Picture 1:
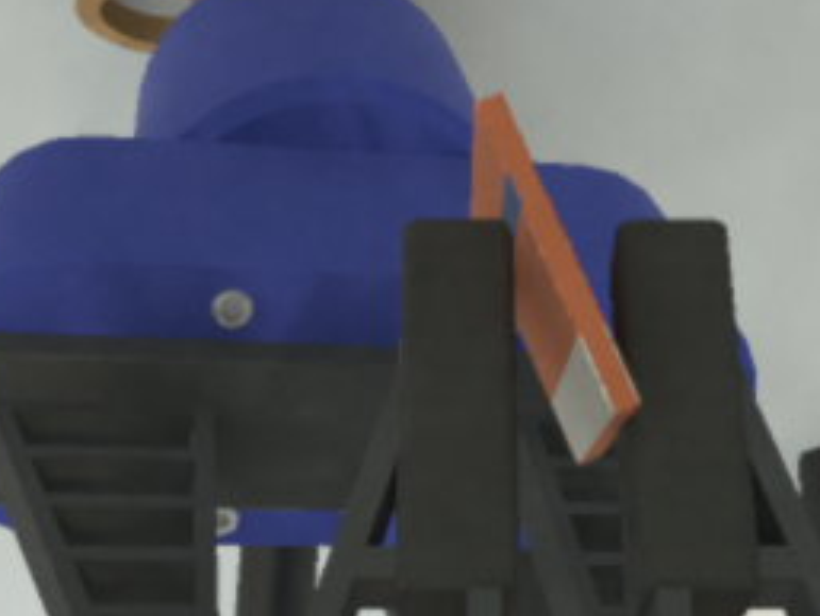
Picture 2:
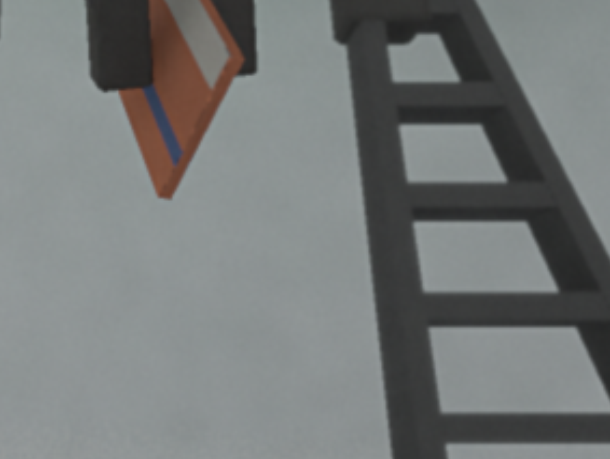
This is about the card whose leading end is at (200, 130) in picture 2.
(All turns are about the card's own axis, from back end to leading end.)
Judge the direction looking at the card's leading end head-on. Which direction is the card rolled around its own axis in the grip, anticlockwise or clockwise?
Clockwise

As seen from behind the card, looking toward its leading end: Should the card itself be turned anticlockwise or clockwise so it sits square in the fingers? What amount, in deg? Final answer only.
Clockwise, 23.0°

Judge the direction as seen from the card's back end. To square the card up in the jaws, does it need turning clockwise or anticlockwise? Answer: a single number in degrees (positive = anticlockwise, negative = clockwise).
-23.0
